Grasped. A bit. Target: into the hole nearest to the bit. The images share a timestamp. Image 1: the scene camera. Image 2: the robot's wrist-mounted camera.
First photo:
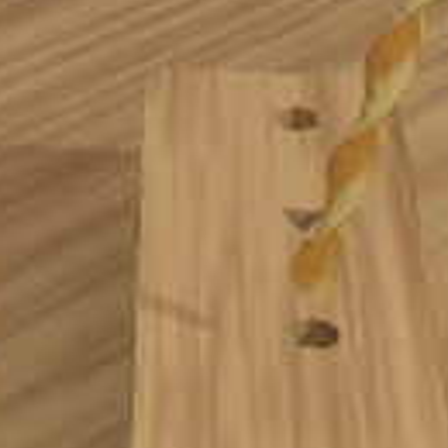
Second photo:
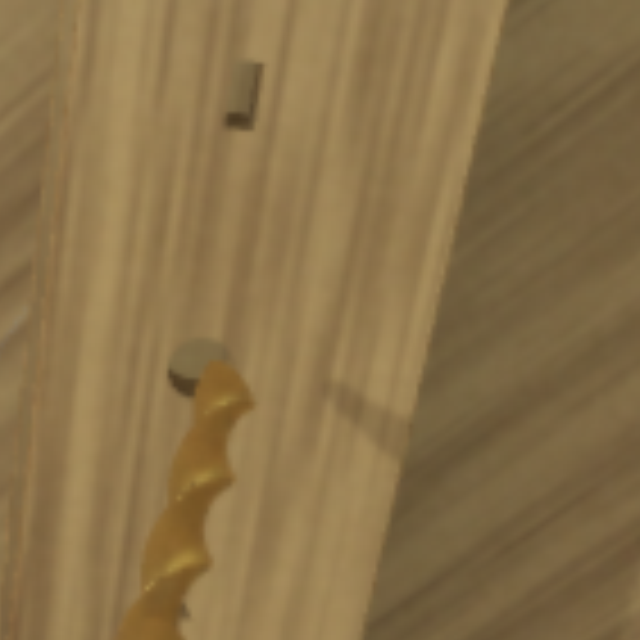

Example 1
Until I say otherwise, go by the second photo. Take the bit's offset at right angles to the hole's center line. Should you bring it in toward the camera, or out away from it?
Out away from it
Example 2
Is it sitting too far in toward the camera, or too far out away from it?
Too far in toward the camera
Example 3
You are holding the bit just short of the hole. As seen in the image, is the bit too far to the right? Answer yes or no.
Yes
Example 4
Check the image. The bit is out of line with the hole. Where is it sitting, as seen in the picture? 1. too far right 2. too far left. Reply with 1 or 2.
1
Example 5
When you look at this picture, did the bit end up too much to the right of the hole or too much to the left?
right
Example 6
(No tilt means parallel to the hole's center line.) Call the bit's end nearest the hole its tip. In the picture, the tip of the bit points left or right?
right
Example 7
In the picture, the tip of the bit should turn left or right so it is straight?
left
